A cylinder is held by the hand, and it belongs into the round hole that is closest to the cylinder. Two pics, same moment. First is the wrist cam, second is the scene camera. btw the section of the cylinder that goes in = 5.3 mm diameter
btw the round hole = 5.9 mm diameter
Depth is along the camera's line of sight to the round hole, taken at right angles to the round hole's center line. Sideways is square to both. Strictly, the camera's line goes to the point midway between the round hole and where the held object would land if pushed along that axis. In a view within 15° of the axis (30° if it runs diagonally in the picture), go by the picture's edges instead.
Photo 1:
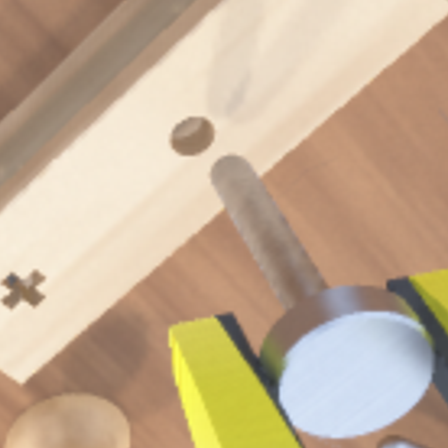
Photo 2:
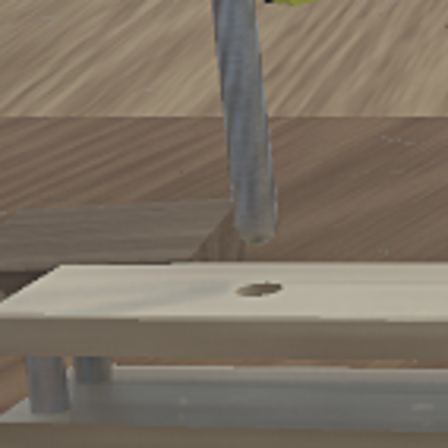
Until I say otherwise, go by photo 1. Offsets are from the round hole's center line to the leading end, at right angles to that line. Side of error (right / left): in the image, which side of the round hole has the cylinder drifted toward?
Right
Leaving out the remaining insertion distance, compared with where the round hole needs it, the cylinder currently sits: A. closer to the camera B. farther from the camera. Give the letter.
B
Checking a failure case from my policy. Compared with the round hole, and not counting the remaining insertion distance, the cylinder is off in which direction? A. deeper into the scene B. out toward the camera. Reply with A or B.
A
